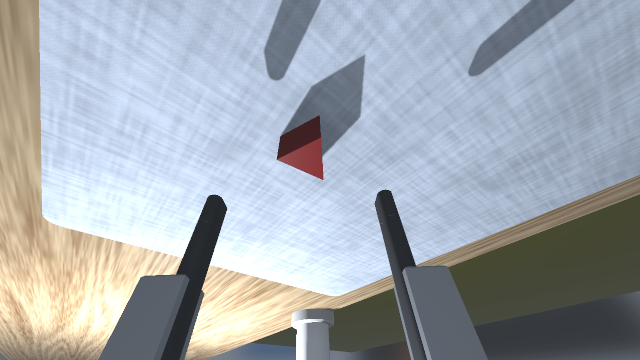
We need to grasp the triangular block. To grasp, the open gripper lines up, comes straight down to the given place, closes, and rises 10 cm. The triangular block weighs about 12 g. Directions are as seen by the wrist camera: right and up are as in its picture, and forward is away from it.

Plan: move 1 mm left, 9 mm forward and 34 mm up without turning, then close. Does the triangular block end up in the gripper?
Yes
